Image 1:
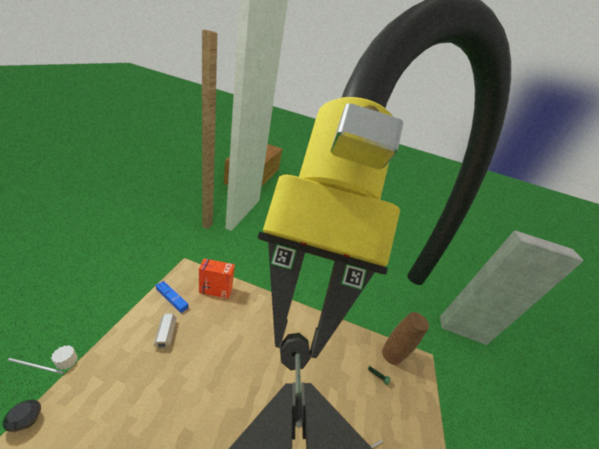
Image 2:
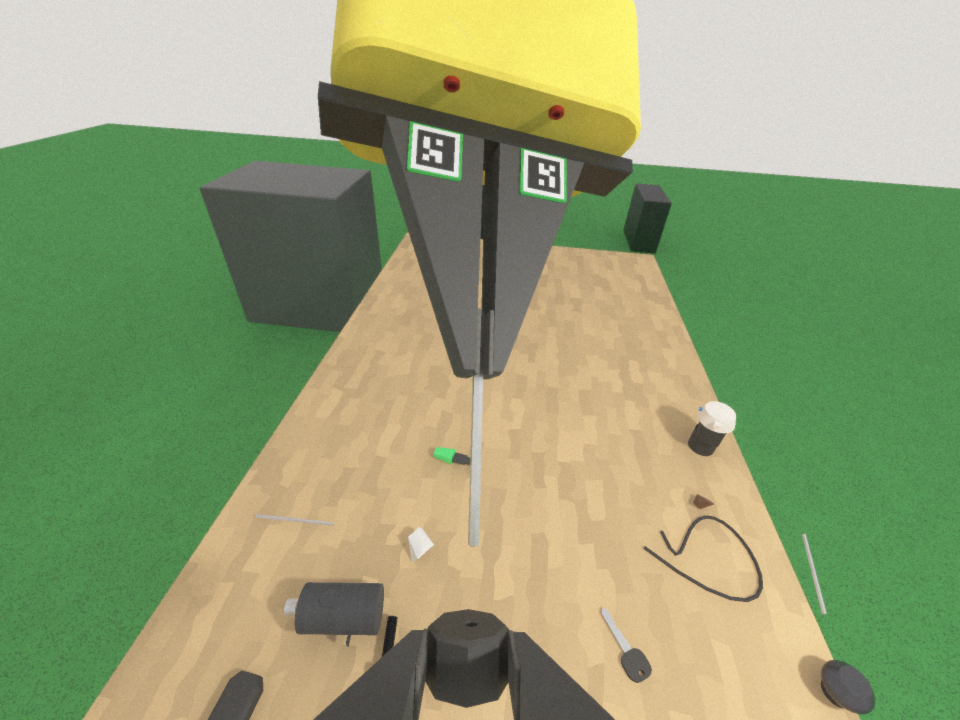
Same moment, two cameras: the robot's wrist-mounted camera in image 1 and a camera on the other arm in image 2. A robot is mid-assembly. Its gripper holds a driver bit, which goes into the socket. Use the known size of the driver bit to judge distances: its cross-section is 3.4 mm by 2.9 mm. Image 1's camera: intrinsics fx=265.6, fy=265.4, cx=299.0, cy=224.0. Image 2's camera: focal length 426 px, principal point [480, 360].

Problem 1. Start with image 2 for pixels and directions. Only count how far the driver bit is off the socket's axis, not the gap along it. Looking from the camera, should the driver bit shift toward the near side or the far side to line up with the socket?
Far side

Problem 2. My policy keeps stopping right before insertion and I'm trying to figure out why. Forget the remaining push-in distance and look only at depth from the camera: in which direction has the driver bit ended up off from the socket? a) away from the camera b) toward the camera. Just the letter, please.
b
